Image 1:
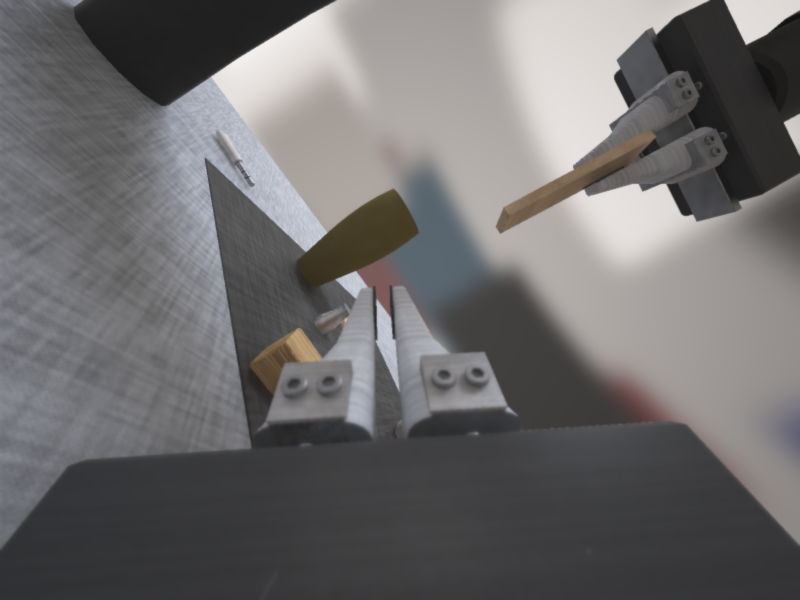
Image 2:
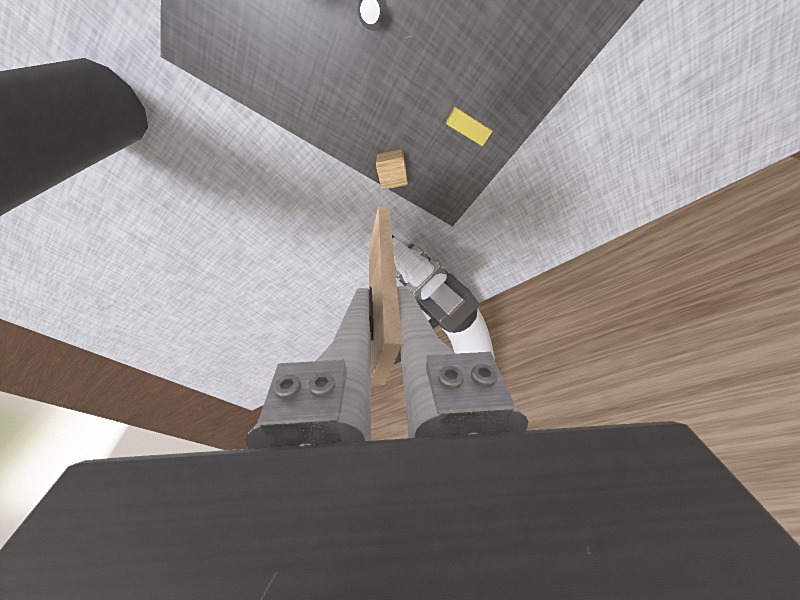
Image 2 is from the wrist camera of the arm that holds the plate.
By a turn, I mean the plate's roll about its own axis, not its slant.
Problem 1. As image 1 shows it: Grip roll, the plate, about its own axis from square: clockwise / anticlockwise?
anticlockwise
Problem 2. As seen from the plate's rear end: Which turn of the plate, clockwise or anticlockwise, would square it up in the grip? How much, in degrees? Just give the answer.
anticlockwise, 15°
